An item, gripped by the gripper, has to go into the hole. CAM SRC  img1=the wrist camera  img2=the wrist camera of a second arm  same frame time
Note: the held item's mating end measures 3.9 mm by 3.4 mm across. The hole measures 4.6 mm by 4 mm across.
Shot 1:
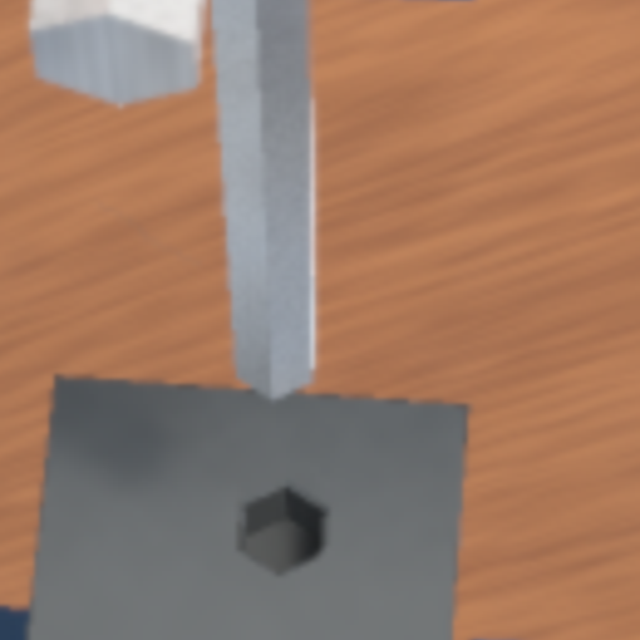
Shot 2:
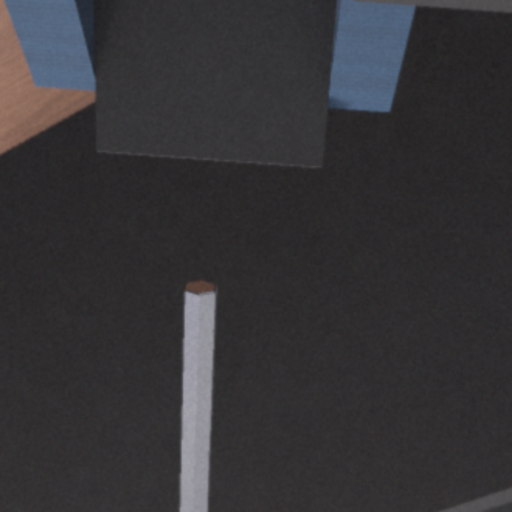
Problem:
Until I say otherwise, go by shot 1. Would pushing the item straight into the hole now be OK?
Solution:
Yes. It's lined up and straight, so guide it straight in.

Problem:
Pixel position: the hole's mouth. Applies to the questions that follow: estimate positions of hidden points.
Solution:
(282, 527)

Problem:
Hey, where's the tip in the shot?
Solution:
(276, 361)

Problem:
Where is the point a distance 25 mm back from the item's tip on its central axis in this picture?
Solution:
(265, 90)

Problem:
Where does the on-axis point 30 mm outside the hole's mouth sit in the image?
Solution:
(272, 269)

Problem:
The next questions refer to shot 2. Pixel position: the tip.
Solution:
(201, 286)

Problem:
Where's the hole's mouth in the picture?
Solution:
(206, 110)

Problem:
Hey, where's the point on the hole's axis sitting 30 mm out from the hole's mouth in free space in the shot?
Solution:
(198, 358)

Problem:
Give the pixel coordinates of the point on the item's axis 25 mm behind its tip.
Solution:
(195, 466)

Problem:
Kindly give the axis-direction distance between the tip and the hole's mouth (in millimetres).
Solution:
20.5 mm

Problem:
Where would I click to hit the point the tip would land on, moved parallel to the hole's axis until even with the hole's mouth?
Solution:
(206, 110)

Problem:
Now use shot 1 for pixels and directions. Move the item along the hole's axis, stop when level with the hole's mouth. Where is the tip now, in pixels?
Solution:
(282, 527)

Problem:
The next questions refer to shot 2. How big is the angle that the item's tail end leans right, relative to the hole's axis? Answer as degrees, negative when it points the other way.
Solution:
0
